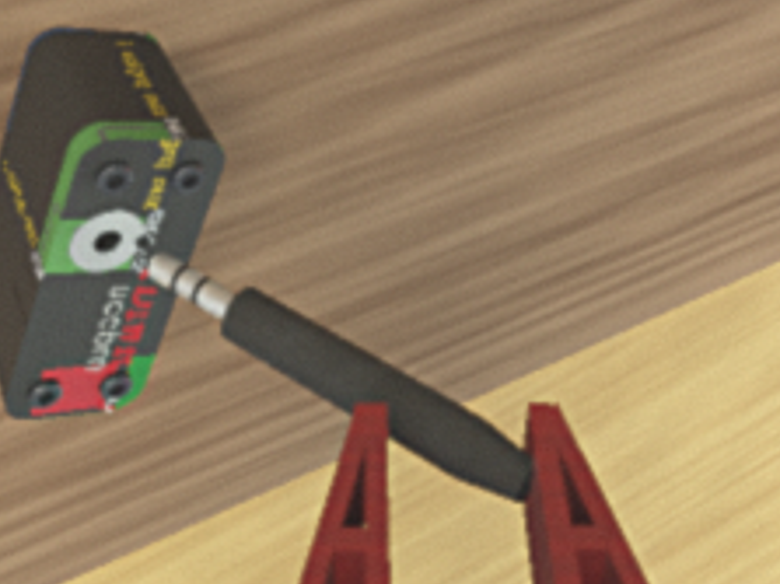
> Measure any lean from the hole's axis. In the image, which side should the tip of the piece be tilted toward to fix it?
Right

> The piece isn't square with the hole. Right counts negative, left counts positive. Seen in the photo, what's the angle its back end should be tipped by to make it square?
27.0°

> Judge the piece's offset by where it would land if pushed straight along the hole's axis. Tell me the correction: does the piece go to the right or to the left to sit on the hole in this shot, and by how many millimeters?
To the left, 4.3 millimeters

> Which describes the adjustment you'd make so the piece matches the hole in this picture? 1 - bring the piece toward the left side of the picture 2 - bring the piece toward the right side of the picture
1

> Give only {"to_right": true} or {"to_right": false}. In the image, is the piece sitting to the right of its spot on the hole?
{"to_right": true}
